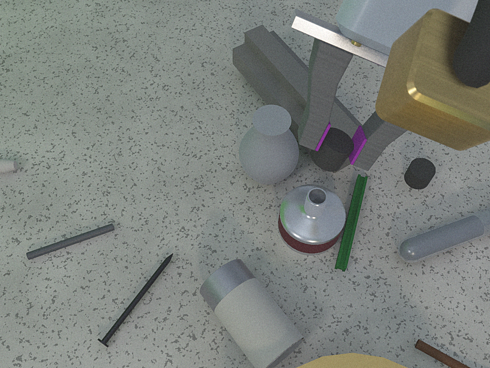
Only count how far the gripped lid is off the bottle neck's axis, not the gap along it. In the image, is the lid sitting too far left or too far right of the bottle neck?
Left

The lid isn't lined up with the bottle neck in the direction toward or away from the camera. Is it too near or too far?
Too near

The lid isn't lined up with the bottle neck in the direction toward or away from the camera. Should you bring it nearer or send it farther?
Farther

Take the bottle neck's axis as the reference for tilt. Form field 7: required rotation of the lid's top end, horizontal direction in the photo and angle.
Left, 15°

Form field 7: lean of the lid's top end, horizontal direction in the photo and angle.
Right, 15°

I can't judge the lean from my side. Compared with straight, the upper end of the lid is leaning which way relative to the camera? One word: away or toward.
away

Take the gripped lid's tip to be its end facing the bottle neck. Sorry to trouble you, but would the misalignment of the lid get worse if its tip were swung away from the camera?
No
